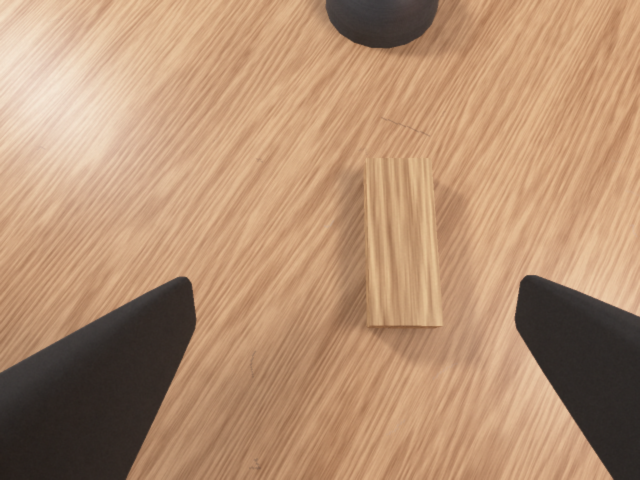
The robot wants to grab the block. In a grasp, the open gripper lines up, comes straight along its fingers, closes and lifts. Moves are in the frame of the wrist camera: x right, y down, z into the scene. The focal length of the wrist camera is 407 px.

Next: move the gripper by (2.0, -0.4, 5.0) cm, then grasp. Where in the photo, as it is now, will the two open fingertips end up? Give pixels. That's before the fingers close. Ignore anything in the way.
(283, 272) and (507, 271)

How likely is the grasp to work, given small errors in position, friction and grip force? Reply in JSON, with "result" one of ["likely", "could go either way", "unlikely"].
{"result": "unlikely"}

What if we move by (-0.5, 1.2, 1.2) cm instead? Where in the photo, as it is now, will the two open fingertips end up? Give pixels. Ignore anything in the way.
(189, 335) and (481, 334)

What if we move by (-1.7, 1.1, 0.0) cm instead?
(131, 339) and (453, 339)

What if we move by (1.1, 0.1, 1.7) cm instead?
(244, 296) and (524, 295)

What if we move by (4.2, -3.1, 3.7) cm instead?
(339, 204) and (584, 201)
